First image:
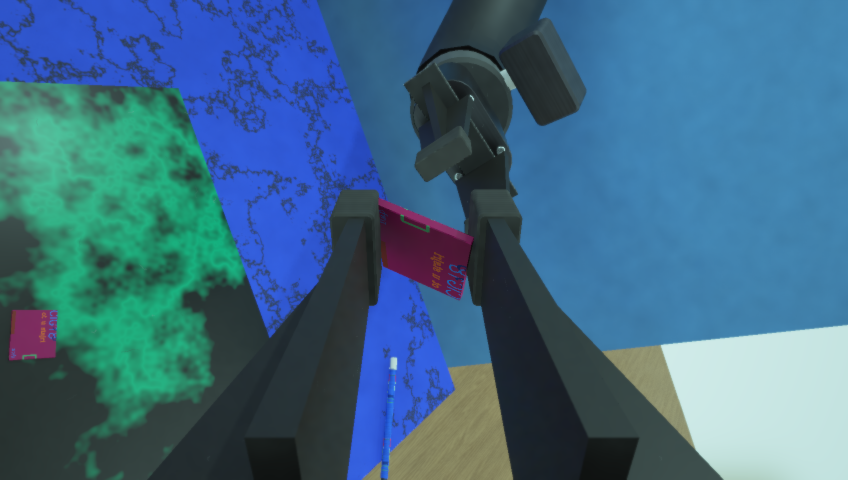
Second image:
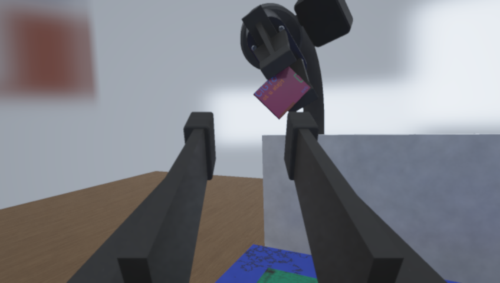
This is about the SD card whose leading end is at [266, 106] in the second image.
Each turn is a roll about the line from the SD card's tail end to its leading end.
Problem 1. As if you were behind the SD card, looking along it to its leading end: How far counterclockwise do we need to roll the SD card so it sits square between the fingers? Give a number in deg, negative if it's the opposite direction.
26
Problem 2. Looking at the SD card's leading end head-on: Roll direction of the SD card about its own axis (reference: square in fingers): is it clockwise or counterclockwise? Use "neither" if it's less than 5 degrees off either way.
counterclockwise
